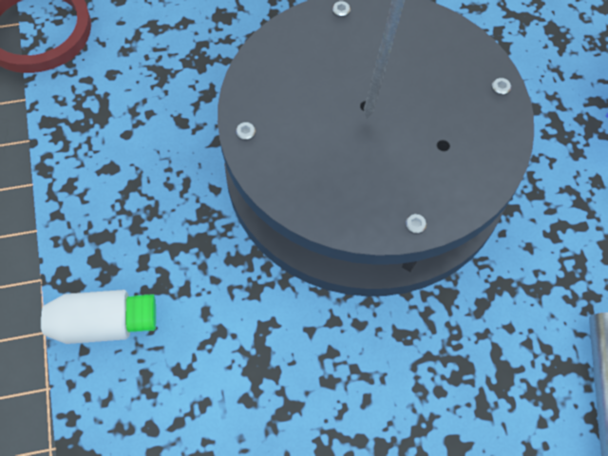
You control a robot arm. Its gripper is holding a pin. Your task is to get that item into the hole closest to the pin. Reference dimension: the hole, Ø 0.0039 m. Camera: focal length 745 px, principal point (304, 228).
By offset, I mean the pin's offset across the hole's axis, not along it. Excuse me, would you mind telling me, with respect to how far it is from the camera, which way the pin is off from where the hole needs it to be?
Too near the camera
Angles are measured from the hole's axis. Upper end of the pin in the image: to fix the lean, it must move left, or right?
left
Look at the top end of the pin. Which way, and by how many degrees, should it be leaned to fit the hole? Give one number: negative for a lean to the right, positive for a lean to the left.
+3°
